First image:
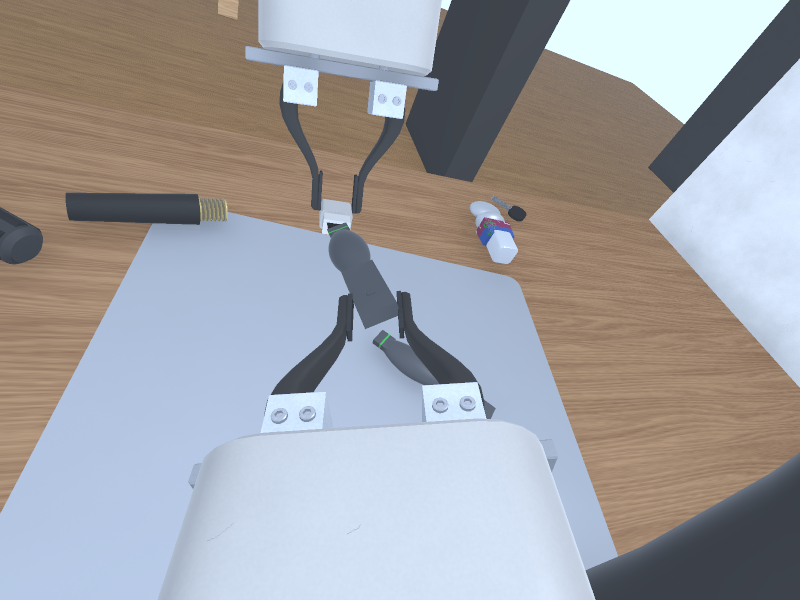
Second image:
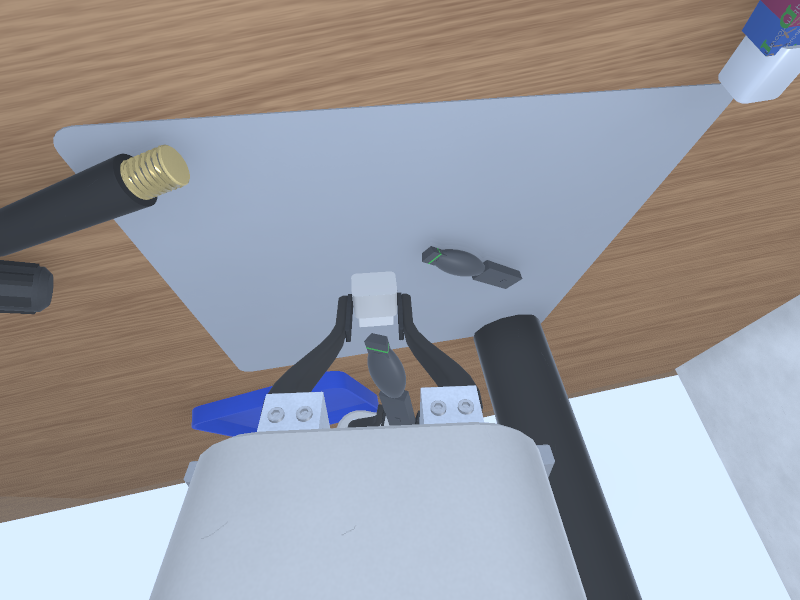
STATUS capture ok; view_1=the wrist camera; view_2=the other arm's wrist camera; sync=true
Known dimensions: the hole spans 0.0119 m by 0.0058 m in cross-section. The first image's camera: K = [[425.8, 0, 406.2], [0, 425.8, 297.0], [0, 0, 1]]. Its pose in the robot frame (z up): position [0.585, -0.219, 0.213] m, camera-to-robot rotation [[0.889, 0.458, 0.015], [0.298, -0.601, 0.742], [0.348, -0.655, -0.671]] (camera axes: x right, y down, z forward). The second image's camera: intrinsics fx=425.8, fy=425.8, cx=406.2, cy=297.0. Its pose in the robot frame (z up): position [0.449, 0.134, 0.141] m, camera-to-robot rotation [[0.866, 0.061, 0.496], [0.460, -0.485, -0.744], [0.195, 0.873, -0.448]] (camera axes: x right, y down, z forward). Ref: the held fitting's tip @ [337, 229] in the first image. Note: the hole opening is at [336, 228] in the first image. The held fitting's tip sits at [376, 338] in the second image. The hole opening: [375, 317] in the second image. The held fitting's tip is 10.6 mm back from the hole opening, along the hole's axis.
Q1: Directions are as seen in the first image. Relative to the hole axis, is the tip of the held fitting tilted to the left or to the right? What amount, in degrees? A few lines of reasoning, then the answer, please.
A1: Tip at [337, 229]
50 mm back along its center line: [359, 272]
If it were straight, that would be at [341, 280]
The difference has a component of 18.3 px to the right
At about 2.17 px/mm, that's 18.3 / 2.17 = 8.4 mm
Its rear end leans asin(8.4 / 50) = 10° that way, so its tip points to the left
So: Left, 10°
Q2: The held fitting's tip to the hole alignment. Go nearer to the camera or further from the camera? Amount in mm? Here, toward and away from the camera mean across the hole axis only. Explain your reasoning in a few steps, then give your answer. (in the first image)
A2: The first image: tip at [337, 229], hole at [336, 228]
The second image: tip at [376, 338], hole at [375, 317]
Let g be the gap along the axis, d the offset away from the first image's camera, and s the offset to the right in the first image
s ≈ 0.8 mm
In the first image it looks 0.9 mm out along the axis: 0.47 g + 0.88 d = 0.9
In the second image it looks 10.0 mm out along the axis: 0.59 g - 0.8 d + 0.14 s = 10.0
Solving: g = 10.5 mm, d = -4.6 mm
So: Further, 4.6 mm
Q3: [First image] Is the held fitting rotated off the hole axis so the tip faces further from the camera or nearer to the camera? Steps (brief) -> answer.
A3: Tip at [337, 229]
50 mm back along its center line: [359, 272]
If it were straight, that would be at [341, 280]
The difference has a component of 6.5 px nearer to the camera
At about 1.79 px/mm, that's 6.5 / 1.79 = 3.6 mm
Its rear end leans asin(3.6 / 50) = 4° that way, so its tip points further from the camera
So: Further
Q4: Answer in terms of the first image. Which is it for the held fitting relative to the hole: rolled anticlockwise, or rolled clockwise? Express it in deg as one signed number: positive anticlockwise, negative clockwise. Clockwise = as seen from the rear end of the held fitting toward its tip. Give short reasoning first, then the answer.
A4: Across its tip, its midline runs from [329, 233] to [346, 226]
Matched to the hole, that would run from [328, 229] to [347, 230]
So it's rolled about 26° anticlockwise
So: +26
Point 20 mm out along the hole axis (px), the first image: [337, 245]
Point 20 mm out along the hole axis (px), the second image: [377, 341]
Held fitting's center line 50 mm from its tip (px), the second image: [393, 393]
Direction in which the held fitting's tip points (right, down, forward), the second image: [-0.14, -0.68, -0.72]
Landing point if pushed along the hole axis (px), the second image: [376, 325]
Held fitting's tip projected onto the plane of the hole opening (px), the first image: [337, 220]
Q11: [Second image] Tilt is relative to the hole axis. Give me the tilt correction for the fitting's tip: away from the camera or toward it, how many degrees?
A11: Toward the camera, 6°
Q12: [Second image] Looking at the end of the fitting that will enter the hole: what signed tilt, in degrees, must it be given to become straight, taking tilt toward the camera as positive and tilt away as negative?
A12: 6°
